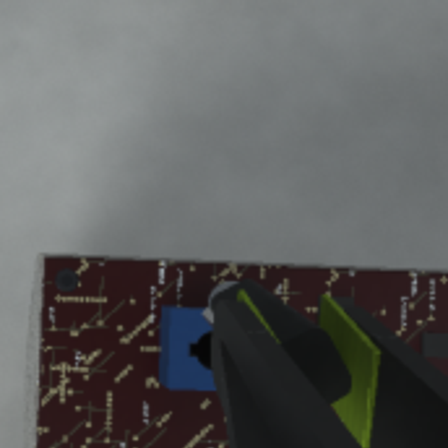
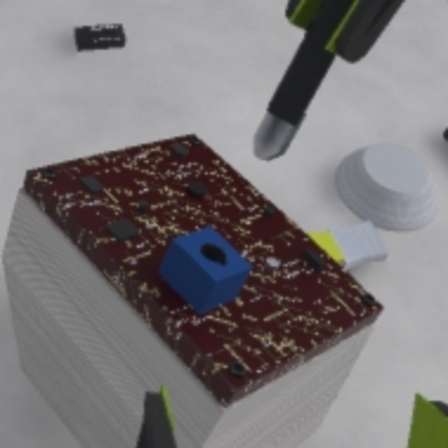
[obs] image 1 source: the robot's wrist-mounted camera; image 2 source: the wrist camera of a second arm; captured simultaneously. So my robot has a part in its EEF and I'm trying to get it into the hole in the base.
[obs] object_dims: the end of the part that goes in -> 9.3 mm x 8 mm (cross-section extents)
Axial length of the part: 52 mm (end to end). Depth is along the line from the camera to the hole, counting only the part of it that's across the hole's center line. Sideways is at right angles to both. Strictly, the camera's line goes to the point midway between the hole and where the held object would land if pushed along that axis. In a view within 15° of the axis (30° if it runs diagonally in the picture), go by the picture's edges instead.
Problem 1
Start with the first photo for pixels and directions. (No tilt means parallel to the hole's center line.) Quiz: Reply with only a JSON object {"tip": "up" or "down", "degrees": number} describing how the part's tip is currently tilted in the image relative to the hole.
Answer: {"tip": "up", "degrees": 9}

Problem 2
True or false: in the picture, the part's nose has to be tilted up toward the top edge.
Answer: False
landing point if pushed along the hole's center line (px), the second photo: (200, 278)

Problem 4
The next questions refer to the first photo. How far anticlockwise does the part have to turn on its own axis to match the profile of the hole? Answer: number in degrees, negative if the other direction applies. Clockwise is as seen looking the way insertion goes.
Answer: -32

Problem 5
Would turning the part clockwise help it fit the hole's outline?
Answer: Yes.

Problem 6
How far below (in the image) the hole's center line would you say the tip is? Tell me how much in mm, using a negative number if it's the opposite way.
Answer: -12.9

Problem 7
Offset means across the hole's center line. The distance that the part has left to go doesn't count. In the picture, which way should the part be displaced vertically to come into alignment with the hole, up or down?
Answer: Down
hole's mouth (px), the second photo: (213, 252)
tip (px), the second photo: (259, 156)
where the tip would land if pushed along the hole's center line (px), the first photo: (185, 292)
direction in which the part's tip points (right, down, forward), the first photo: [0.03, -0.10, 0.99]
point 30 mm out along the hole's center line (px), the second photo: (249, 177)
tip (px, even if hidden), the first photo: (226, 299)

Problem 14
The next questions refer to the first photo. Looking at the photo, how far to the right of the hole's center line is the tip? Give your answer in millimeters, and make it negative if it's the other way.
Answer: -6.5

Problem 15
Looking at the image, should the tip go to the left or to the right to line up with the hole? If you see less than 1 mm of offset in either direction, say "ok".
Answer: right
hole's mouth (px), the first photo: (215, 350)
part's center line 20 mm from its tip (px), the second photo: (294, 92)
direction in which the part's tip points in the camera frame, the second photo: [-0.34, 0.72, 0.61]
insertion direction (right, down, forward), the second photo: [-0.24, 0.67, 0.71]
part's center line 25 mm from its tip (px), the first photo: (260, 328)
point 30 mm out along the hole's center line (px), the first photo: (245, 363)

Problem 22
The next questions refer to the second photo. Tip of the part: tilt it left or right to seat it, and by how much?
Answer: Right by 3°
